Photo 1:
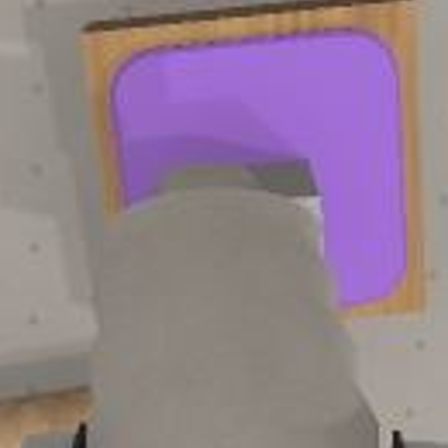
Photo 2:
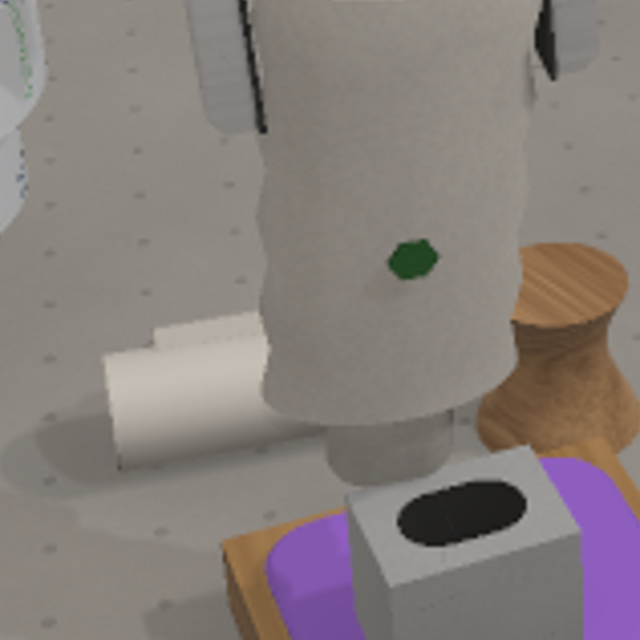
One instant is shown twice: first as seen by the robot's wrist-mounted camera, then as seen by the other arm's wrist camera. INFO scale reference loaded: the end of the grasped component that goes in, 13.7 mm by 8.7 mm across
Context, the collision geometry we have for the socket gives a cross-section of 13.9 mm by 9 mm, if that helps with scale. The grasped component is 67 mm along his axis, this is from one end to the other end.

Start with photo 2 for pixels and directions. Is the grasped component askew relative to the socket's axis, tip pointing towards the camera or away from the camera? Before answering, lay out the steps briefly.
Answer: If it were straight, the grasped component would be seen about 51° from end-on
It's seen about 42° from end-on
Its back end leans 51 - 42 = 9° towards the camera, so its tip points away from the camera
Answer: Away

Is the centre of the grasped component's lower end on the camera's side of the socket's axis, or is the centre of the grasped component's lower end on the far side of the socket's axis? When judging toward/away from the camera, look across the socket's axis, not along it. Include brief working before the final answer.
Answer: Photo 2: tip at [389, 454], socket at [462, 512]
Photo 1: tip at [205, 190], socket at [247, 259]
Let g be the gap along the axis, d the offset away from photo 2's camera, and s the offset to the right in photo 2
s ≈ -7.3 mm
In photo 2 it looks 6.9 mm out along the axis: 0.76 g + 0.65 d + 0.01 s = 6.9
In photo 1 it looks -9.5 mm out along the axis: 0.37 g - 0.89 d + 0.26 s = -9.5
Solving: g = 1.4 mm, d = 9.1 mm
Answer: Far side

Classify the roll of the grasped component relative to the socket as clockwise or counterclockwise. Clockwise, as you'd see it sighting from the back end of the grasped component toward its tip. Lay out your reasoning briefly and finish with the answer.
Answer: Across its tip, its midline runs from [330, 465] to [447, 443]
Matched to the socket, that would run from [331, 468] to [445, 440]
So it's rolled about 4° clockwise
Answer: Clockwise

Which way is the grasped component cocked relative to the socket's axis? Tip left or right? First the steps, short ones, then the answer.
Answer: Tip at [389, 454]
50 mm back along its center line: [398, 96]
If it were straight, that would be at [358, 51]
The difference has a component of 36.9 px right
At about 10.59 px/mm, that's 36.9 / 10.59 = 3.5 mm
Its back end leans asin(3.5 / 50) = 4° that way, so its tip points left
Answer: Left

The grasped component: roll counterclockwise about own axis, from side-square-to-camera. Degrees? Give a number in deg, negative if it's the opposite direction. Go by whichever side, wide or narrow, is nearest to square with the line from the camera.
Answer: 15

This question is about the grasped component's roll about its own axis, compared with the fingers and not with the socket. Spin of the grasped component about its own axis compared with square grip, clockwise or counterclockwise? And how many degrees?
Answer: 2 degrees counterclockwise

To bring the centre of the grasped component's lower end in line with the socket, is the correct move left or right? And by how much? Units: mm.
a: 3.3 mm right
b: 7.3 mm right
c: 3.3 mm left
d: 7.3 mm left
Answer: b

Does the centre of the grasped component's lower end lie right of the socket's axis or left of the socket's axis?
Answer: Left
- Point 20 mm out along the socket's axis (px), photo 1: [254, 322]
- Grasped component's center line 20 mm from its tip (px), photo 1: [213, 272]
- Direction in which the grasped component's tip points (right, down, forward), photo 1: [-0.08, -0.50, 0.86]
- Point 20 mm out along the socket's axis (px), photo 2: [453, 361]
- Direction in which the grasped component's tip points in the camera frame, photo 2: [-0.13, 0.77, 0.63]
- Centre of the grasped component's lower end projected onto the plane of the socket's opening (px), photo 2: [390, 464]
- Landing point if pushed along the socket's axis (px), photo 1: [205, 187]
